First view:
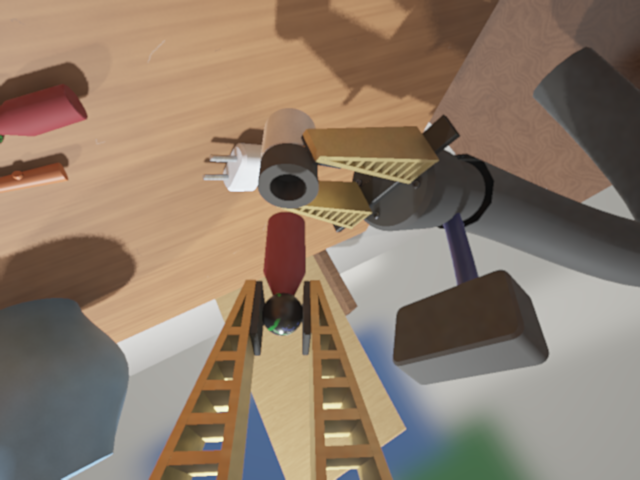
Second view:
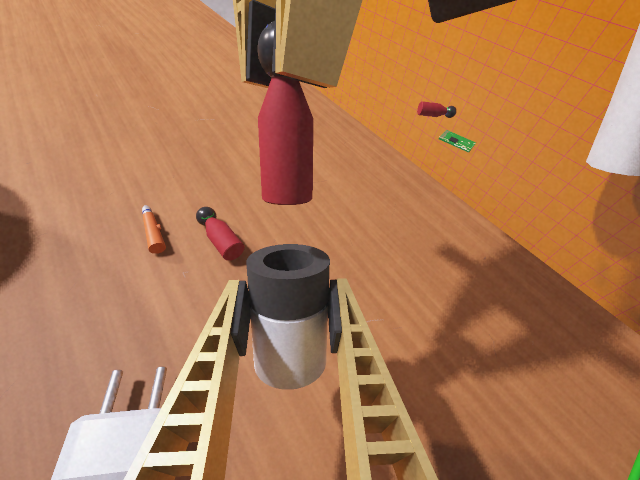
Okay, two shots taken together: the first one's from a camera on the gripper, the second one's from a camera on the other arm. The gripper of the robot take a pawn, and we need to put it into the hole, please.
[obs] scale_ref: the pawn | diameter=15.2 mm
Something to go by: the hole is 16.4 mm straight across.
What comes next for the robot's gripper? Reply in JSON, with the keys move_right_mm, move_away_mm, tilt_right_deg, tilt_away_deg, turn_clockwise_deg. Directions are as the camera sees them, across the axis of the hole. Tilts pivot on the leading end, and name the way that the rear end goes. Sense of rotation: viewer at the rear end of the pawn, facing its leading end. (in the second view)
{"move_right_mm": 0.0, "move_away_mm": 0.0, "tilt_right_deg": 0, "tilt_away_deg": 0, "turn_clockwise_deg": 0}
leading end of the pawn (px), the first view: (286, 223)
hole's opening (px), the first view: (288, 188)
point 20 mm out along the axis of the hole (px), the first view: (286, 223)
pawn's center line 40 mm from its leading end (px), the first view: (282, 319)
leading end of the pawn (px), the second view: (287, 199)
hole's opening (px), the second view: (288, 259)
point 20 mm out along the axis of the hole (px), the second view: (287, 198)
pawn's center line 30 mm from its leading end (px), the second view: (285, 88)
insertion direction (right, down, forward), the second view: [-0.02, 0.93, 0.36]
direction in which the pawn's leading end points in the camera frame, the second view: [-0.02, 0.93, 0.36]
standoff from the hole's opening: 19.9 mm
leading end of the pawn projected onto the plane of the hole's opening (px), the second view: (288, 259)
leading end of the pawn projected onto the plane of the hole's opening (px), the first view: (288, 188)
